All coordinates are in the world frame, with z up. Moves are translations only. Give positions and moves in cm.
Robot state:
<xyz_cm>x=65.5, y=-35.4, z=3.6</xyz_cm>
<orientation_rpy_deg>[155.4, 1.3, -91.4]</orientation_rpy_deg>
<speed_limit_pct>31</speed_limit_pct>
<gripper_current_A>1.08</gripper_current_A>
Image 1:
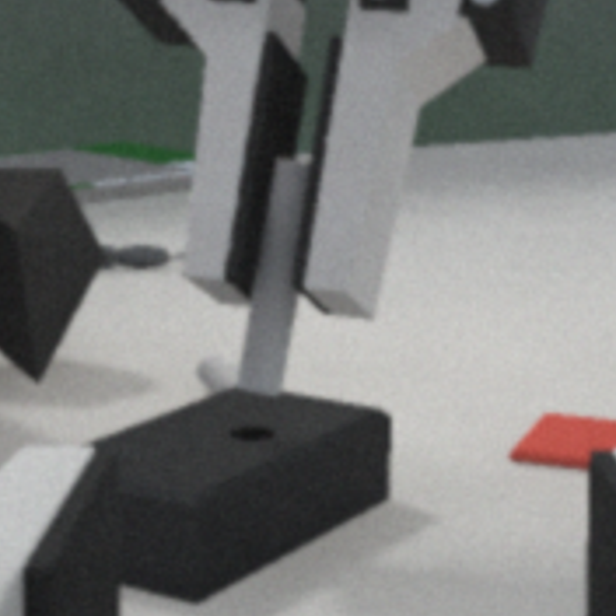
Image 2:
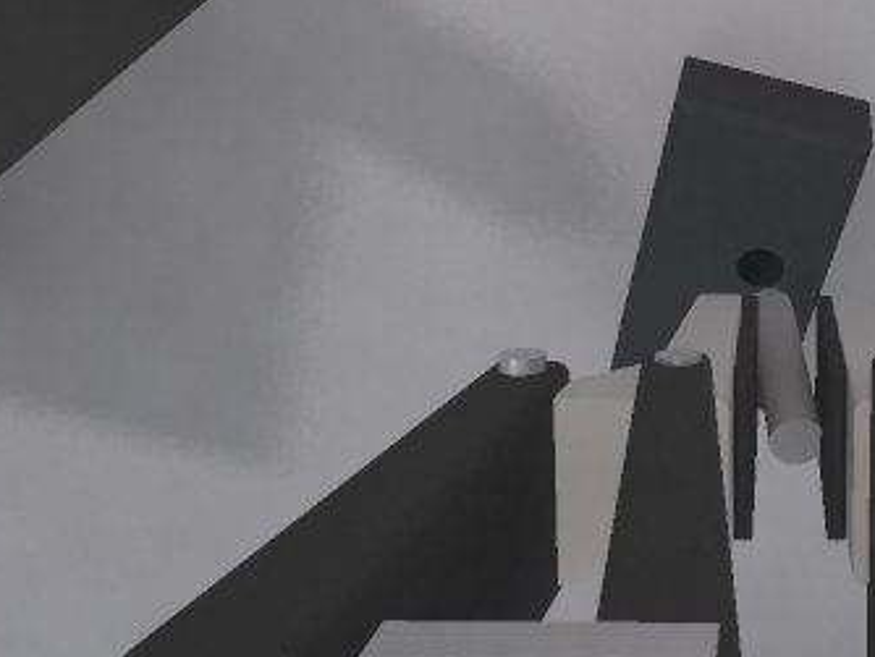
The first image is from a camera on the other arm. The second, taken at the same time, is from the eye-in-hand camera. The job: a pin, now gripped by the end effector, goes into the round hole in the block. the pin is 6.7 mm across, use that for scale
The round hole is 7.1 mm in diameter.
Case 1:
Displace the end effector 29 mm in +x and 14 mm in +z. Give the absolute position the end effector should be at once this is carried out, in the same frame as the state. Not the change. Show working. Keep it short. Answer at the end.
Now at x=65.5, y=-35.4, z=3.6
Move by x=2.9, y=0.0, z=1.4
x: 65.5 + 2.9 = 68.4
y: -35.4 + 0.0 = -35.4
z: 3.6 + 1.4 = 5.0
So: x=68.4, y=-35.4, z=5.0
